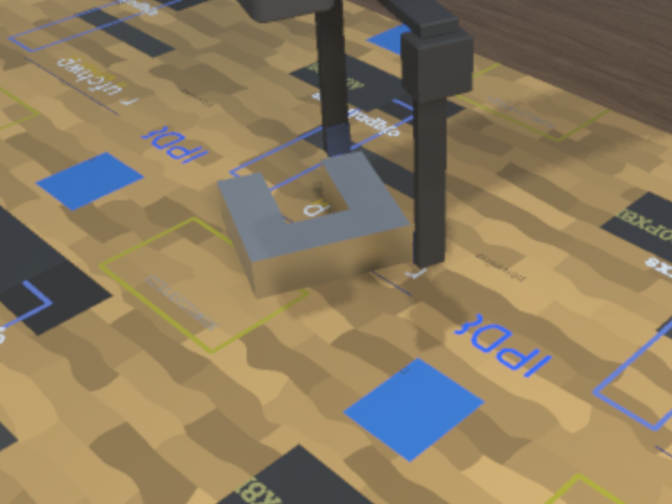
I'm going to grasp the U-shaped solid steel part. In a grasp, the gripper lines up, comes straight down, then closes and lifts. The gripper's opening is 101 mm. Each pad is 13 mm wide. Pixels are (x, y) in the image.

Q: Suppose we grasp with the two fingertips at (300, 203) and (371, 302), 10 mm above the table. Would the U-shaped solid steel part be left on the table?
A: No.
